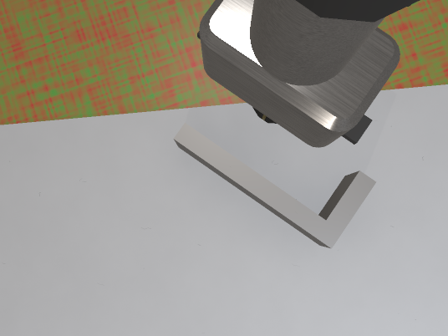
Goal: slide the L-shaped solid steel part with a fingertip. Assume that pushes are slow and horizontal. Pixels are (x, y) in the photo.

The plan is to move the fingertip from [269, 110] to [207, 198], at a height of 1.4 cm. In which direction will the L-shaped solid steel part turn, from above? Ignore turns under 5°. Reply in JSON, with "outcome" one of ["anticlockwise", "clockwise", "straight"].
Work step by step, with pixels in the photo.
In the photo, it goes mostly down.
The center of mass is at [276, 190].
The push's line passes left of the center of mass.
Pushing down, left of the center of mass, turns it counterclockwise.
Answer: {"outcome": "anticlockwise"}
